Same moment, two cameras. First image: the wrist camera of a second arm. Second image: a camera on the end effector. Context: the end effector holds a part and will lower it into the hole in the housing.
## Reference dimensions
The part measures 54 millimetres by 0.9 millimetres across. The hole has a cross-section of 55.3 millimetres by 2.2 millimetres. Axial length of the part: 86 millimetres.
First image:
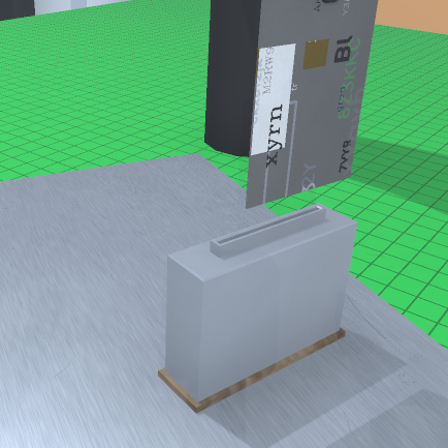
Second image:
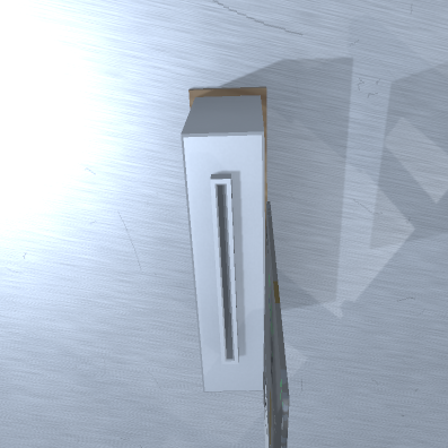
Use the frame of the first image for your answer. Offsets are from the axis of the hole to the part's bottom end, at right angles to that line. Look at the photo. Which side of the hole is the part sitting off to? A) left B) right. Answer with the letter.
B

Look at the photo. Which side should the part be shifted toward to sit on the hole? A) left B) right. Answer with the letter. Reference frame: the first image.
A

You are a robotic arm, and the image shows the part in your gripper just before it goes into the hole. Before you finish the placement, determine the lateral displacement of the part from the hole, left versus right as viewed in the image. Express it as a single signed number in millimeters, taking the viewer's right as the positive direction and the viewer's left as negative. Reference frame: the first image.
+9.8 mm

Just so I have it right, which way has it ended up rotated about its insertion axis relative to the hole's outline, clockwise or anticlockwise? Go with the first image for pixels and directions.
Clockwise

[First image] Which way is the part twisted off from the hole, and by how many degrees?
Clockwise, 2°

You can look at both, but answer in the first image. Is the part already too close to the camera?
Yes

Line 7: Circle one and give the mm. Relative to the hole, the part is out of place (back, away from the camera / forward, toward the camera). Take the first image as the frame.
Forward, toward the camera, 6.8 mm

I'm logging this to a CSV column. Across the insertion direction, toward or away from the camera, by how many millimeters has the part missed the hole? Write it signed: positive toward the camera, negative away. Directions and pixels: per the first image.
6.8
